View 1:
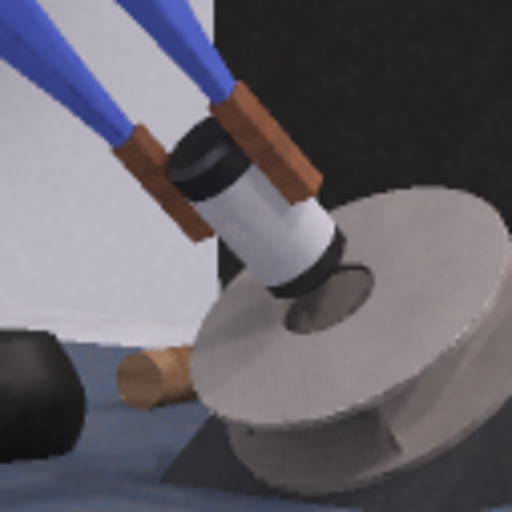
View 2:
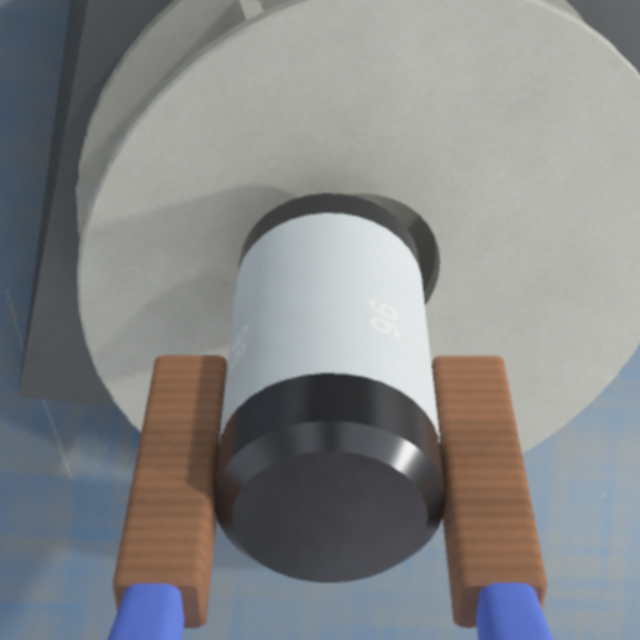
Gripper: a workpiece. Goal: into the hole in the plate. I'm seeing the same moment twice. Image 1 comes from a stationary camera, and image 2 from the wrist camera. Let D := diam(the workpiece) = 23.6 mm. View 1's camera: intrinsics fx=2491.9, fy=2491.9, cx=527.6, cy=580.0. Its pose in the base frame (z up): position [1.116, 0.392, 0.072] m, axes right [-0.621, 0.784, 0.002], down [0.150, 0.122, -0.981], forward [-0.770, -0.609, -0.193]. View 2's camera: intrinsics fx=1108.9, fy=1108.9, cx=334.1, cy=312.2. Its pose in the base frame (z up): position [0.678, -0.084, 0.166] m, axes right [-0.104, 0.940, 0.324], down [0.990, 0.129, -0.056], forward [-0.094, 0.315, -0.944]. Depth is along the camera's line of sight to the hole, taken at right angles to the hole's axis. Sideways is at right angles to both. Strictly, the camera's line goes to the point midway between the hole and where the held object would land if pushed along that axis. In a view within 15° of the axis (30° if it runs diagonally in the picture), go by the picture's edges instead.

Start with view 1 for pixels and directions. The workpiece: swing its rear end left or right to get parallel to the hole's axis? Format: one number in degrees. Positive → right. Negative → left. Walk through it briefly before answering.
Leading end at [312, 269]
30 mm back along its center line: [238, 184]
If it were straight, that would be at [258, 176]
The difference has a component of 21.2 px left
At about 4.12 px/mm, that's 21.2 / 4.12 = 5.1 mm
Its rear end leans asin(5.1 / 30) = 10° that way, so its leading end points right
Final answer: 10

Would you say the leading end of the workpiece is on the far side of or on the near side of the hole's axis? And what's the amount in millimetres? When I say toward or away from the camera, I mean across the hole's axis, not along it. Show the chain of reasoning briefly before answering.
View 1: leading end at [312, 269], hole at [326, 298]
View 2: leading end at [329, 261], hole at [349, 275]
Let g be the gap along the axis, d the offset away from view 1's camera, and s the offset to the right in view 1
s ≈ 0.5 mm
In view 1 it looks 7.9 mm out along the axis: 0.86 g + 0.52 d = 7.9
In view 2 it looks -2.7 mm out along the axis: 0.58 g - 0.77 d - 0.26 s = -2.7
Solving: g = 4.9 mm, d = 7.0 mm
Final answer: 7.0 mm to the far side

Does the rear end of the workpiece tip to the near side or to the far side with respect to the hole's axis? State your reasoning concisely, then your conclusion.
If it were straight, the workpiece would be seen about 60° from end-on
It's seen about 64° from end-on
Its rear end leans 64 - 60 = 4° to the far side, so its leading end points to the near side
Final answer: far side

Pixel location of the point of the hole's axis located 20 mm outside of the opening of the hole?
[291, 237]

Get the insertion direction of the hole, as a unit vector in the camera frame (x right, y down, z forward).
[0.38, 0.68, 0.63]

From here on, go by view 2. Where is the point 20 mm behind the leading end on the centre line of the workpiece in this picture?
[329, 358]

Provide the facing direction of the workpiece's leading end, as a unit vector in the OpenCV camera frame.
[-0.01, -0.61, 0.79]

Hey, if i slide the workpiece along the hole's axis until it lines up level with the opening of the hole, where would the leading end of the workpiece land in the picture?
[322, 241]

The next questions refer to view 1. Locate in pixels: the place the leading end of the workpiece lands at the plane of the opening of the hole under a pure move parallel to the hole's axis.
[321, 284]
